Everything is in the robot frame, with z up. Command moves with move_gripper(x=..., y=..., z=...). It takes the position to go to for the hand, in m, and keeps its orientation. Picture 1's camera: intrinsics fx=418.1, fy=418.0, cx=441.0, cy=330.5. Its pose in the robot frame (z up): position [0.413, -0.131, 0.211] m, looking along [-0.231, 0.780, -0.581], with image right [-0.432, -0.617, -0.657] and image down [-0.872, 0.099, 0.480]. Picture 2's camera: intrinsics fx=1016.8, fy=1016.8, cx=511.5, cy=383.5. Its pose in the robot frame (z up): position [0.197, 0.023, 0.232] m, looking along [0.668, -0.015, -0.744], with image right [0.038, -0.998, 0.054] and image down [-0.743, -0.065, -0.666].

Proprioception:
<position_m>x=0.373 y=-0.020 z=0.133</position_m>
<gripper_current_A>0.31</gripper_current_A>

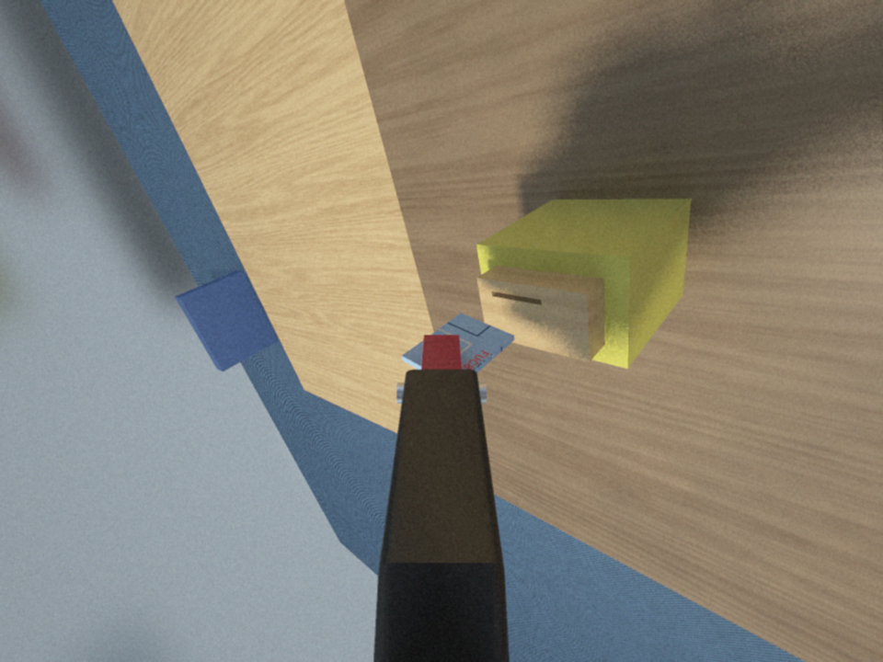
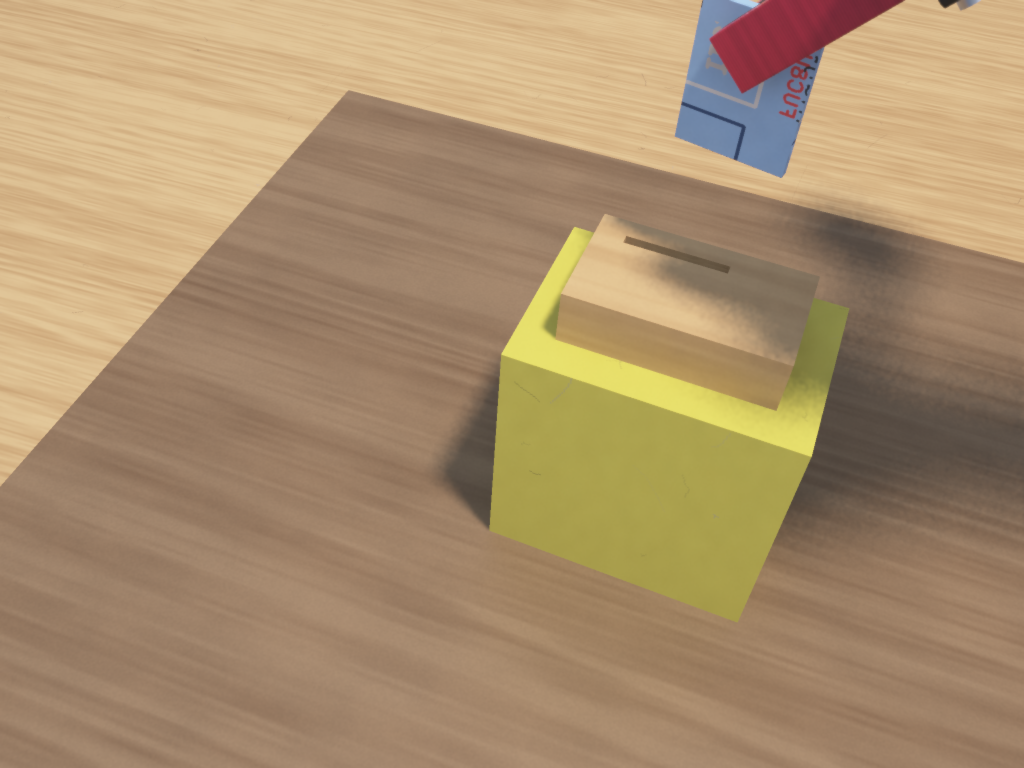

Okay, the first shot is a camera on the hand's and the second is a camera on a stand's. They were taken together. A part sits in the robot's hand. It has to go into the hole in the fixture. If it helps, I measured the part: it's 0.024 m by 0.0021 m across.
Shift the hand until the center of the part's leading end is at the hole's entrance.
move_gripper(x=0.372, y=-0.014, z=0.106)
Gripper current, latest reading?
0.31 A
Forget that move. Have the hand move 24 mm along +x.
move_gripper(x=0.397, y=-0.020, z=0.133)
